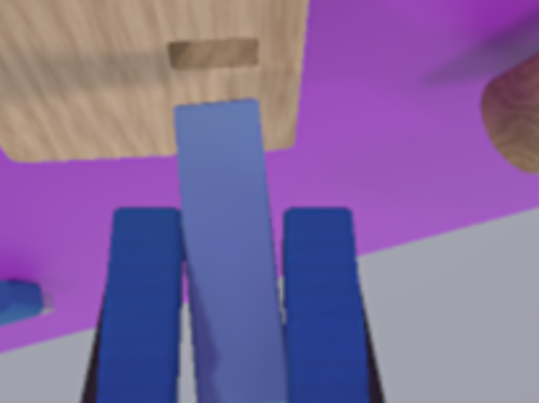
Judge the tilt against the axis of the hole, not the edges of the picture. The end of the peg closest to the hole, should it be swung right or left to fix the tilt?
It should be swung right.

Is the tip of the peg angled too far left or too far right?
Too far left
